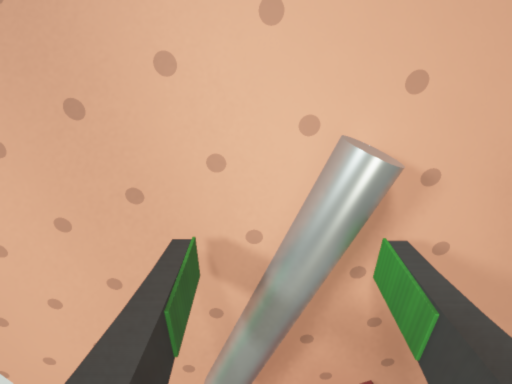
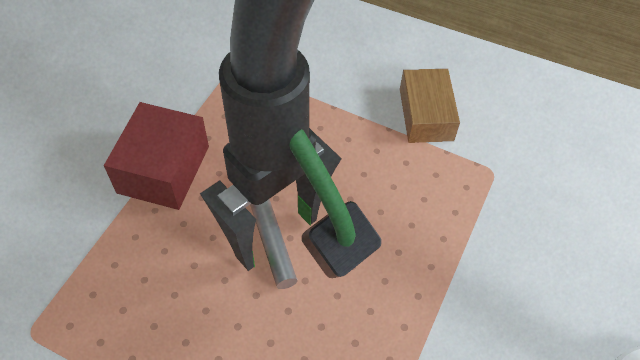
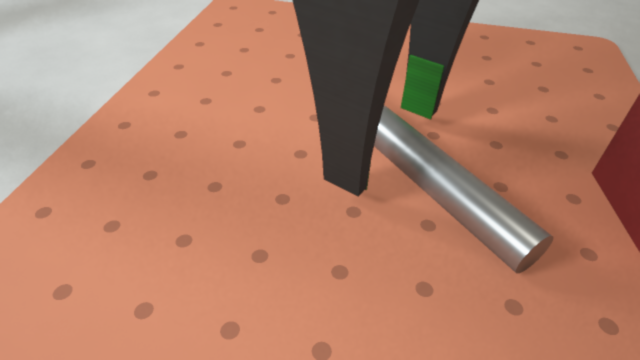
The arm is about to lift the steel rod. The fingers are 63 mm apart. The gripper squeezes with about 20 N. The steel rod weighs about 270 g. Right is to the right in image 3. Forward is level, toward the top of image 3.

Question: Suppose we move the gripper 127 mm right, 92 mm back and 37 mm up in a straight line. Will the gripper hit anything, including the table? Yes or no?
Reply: Yes
